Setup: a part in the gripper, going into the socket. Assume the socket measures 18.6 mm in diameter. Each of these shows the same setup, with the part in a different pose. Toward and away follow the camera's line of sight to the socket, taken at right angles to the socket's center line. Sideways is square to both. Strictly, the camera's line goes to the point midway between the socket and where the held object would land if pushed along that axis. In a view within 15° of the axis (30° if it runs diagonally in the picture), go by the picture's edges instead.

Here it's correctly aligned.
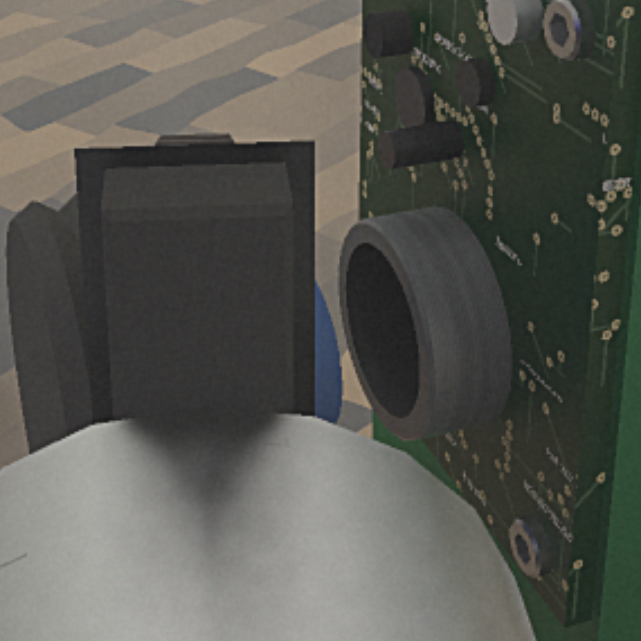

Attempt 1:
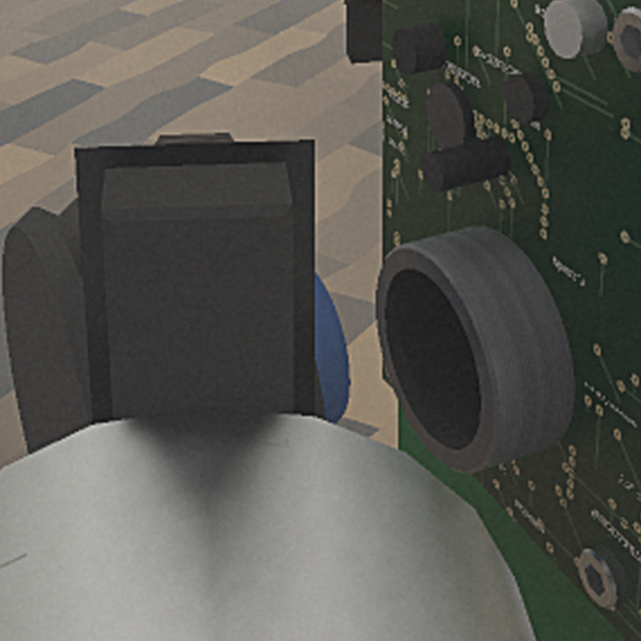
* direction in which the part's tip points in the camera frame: [0.93, -0.15, 0.35]

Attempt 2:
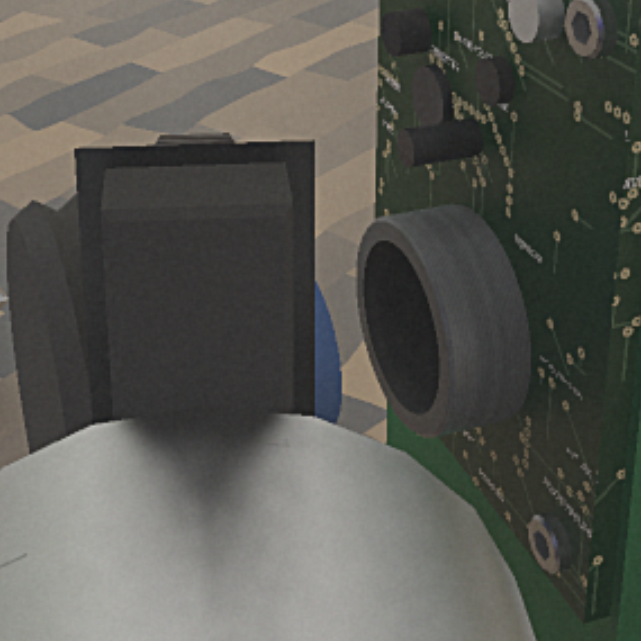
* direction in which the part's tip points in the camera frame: [0.95, -0.12, 0.28]

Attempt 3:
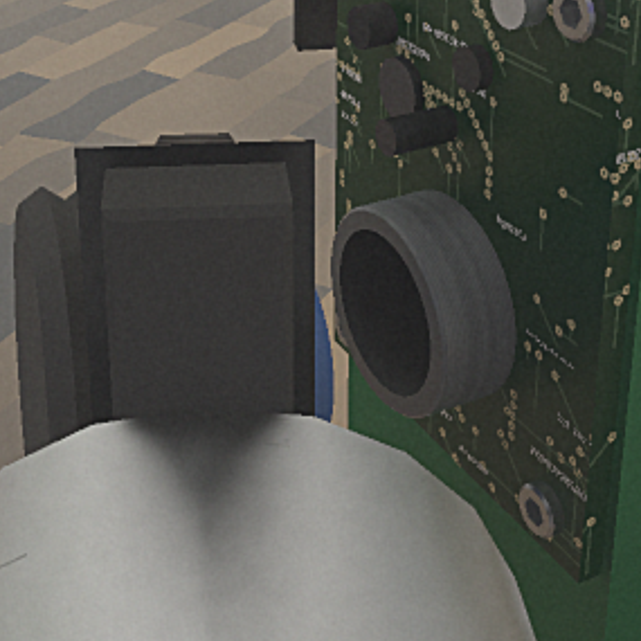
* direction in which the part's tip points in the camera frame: [0.97, -0.05, 0.23]
